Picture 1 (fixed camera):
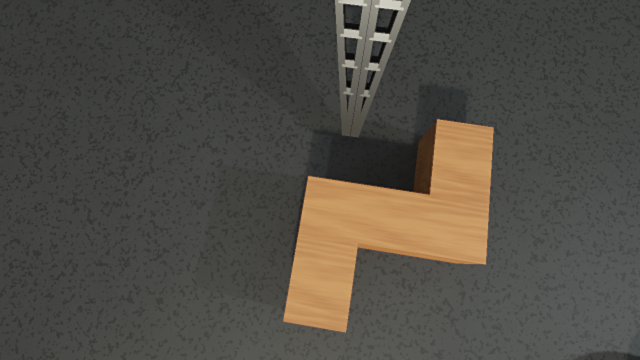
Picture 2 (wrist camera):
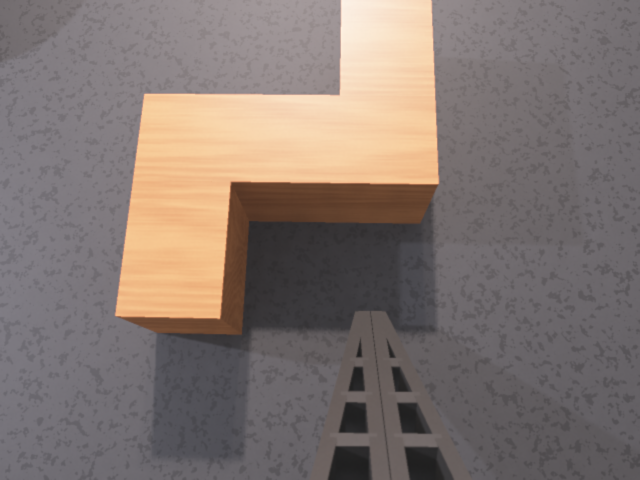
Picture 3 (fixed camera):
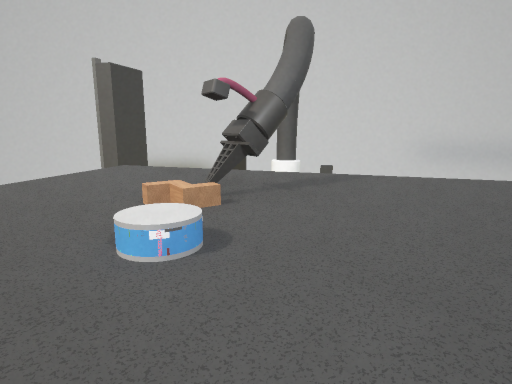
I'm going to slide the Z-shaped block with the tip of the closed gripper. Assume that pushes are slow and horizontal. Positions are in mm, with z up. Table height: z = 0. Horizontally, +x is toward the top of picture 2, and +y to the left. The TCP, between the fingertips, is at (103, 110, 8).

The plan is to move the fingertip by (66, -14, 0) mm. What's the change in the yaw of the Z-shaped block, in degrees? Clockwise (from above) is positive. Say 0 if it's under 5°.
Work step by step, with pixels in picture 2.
The push goes from (370, 320) to (407, 113).
In picture 2, it goes mostly up.
The center of mass is at (291, 162). Projected to the push's height, it's at (293, 174).
The push's line passes right of the center of mass.
Pushing up, right of the center of mass, turns it counterclockwise.
Answer: -32

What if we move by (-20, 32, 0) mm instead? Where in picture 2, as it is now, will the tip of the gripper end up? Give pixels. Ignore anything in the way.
(255, 394)
